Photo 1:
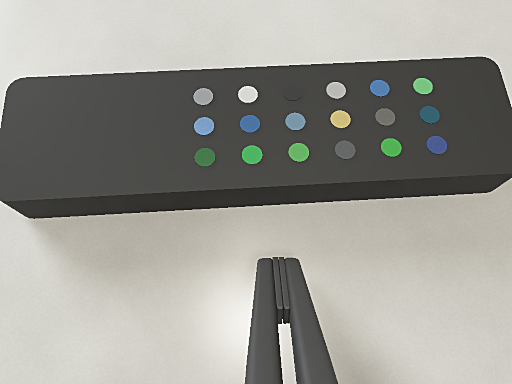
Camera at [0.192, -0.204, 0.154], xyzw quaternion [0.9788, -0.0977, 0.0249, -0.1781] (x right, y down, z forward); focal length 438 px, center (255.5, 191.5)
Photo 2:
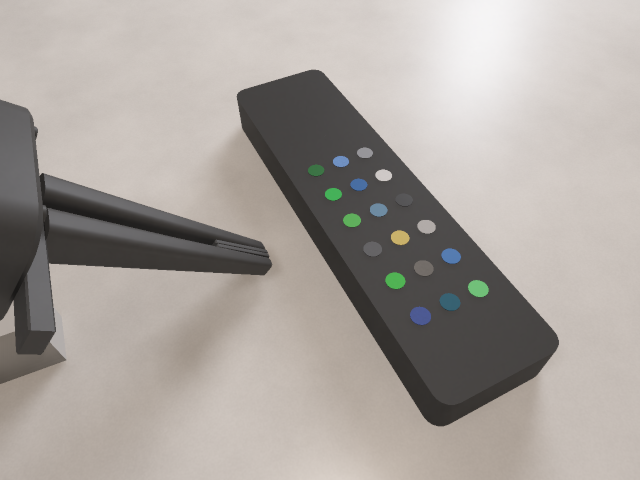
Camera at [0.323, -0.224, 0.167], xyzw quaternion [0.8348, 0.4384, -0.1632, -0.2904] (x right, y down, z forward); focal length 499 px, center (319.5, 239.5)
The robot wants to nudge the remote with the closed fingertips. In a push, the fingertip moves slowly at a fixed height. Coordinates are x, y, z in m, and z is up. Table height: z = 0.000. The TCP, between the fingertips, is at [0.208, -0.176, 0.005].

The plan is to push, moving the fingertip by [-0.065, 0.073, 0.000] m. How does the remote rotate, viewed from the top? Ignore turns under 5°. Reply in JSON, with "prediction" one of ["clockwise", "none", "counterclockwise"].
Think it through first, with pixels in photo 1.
The push goes from [278, 264] to [74, 113].
In photo 1, it goes mostly left.
The center of mass is at [260, 136]. Projected to the push's height, it's at [260, 142].
The push's line passes below the center of mass.
Pushing left, below the center of mass, turns it clockwise.
Answer: {"prediction": "clockwise"}
